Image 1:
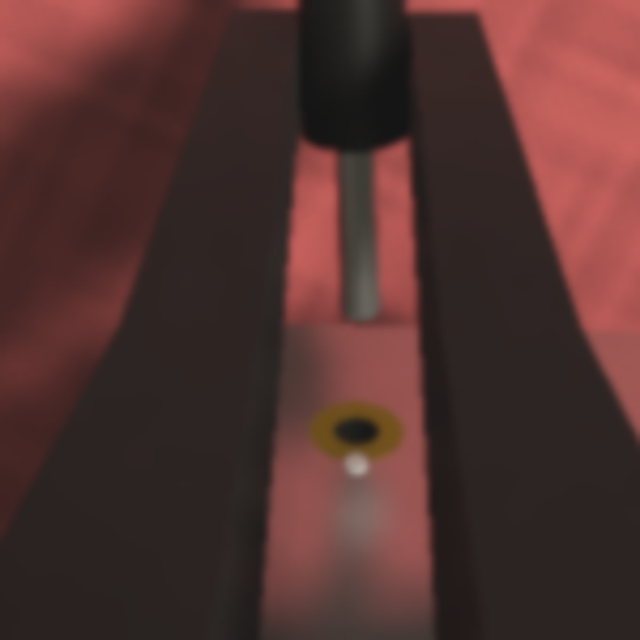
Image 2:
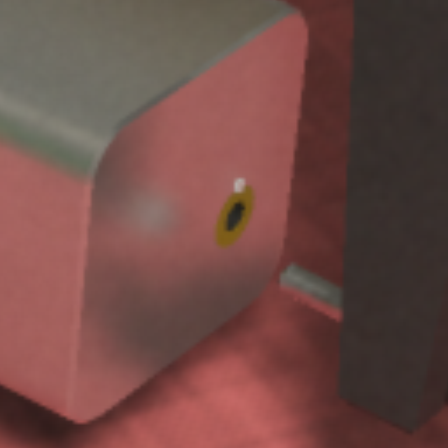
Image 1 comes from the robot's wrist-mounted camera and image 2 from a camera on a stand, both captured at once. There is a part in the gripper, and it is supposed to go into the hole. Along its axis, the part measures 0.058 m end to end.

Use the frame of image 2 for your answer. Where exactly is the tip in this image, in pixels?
[284, 275]
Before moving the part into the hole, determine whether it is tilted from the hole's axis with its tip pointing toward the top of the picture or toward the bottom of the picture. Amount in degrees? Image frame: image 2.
2 deg up
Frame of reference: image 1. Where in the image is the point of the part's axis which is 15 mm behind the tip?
[356, 163]
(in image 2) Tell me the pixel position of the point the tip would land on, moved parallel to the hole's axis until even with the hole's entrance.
[230, 249]
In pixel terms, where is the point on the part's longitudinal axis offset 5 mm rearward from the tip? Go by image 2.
[316, 291]
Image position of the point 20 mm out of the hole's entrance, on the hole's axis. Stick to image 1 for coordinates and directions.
[359, 235]
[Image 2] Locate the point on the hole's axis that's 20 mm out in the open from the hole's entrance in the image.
[358, 274]
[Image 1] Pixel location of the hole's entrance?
[356, 431]
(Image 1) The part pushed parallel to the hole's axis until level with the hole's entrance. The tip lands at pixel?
[359, 397]
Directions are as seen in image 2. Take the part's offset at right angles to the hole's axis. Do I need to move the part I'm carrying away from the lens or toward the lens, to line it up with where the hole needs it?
I need to move it toward the lens.
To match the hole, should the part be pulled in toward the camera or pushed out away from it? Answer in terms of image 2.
Pulled in
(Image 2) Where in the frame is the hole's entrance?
[234, 216]
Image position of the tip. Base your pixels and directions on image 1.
[360, 313]
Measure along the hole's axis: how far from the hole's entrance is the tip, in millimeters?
9.0 mm
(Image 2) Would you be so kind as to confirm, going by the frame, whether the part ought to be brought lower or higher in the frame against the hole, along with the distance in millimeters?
Higher, 4.2 mm
